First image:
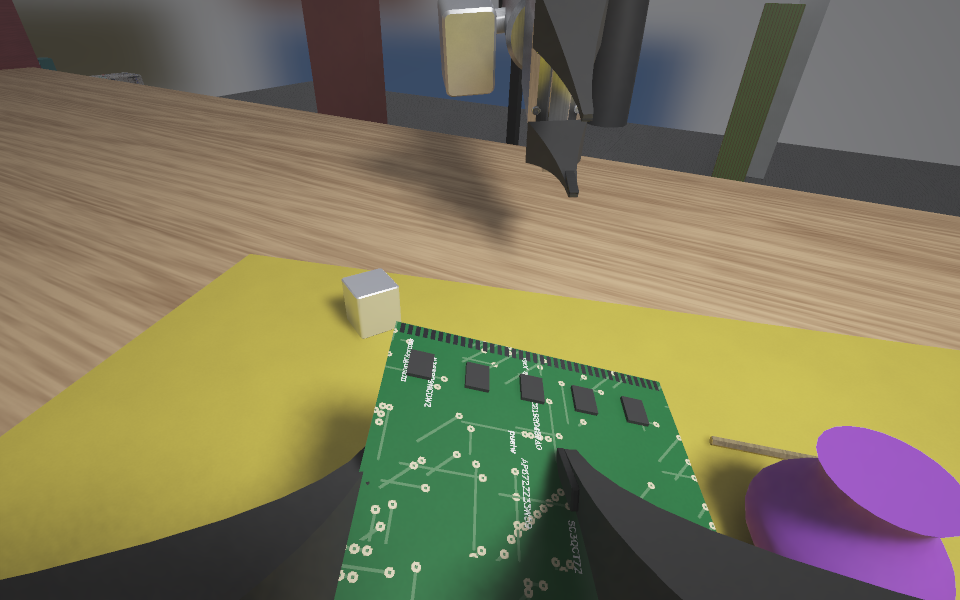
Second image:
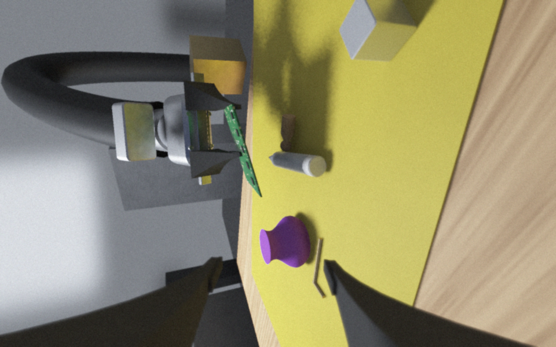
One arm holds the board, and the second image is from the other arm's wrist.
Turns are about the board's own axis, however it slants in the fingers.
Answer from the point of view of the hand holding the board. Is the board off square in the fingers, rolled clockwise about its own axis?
yes
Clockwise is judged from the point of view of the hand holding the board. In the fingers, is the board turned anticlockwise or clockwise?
clockwise
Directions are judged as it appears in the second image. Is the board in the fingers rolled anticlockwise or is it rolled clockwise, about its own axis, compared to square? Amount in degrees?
15° anticlockwise
